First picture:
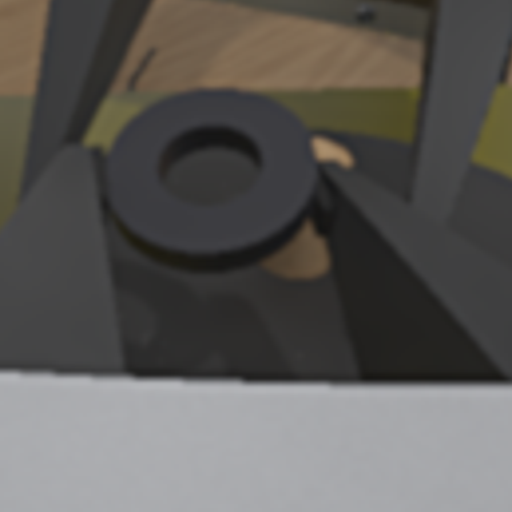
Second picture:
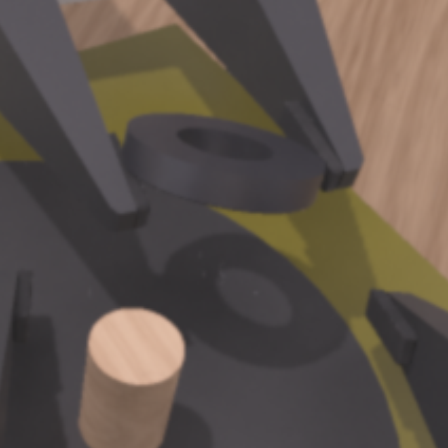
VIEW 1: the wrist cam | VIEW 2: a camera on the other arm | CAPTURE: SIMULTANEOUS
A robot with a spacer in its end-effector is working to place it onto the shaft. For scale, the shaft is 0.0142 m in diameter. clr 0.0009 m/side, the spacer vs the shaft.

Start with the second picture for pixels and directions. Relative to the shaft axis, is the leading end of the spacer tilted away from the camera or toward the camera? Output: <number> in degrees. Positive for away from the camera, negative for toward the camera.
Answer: -24

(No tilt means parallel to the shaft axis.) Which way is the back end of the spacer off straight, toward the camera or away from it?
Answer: Away from the camera, by 24°.

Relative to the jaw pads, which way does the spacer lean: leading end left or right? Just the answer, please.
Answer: left

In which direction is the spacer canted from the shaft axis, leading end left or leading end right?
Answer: left

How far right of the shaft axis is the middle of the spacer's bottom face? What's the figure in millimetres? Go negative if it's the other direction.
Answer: 6.5

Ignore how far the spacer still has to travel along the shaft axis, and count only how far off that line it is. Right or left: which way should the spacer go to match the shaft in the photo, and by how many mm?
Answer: Left, 6.5 mm

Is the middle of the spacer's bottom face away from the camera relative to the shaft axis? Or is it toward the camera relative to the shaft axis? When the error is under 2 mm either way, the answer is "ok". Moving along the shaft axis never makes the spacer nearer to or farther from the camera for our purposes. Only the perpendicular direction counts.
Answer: away
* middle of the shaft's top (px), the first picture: (312, 155)
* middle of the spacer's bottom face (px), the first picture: (212, 188)
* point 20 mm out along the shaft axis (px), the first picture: (331, 52)
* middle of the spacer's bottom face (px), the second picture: (216, 176)
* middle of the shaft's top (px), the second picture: (136, 345)
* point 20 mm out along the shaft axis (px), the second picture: (153, 254)
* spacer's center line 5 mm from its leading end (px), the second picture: (223, 147)
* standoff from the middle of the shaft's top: 6.6 mm
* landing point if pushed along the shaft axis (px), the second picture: (209, 204)
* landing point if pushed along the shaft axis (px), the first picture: (207, 225)
